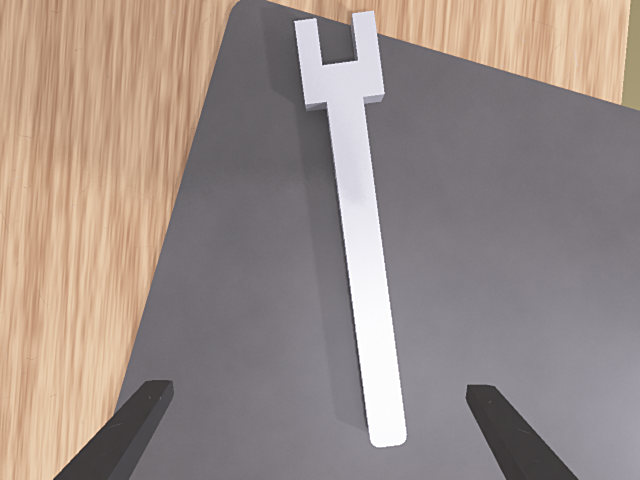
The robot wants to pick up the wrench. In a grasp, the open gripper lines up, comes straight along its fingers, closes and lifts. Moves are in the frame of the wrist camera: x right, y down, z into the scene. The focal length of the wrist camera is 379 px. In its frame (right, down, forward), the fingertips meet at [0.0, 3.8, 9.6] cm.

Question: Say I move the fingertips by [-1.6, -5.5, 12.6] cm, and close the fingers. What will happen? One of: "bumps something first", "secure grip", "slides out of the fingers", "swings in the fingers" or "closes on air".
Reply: bumps something first

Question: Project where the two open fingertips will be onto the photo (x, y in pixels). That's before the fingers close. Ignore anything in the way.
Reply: [228, 208] and [355, 210]

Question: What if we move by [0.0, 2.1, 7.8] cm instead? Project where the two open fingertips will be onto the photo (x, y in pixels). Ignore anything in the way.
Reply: [239, 365] and [400, 368]

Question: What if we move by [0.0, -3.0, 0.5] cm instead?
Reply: [180, 268] and [458, 271]
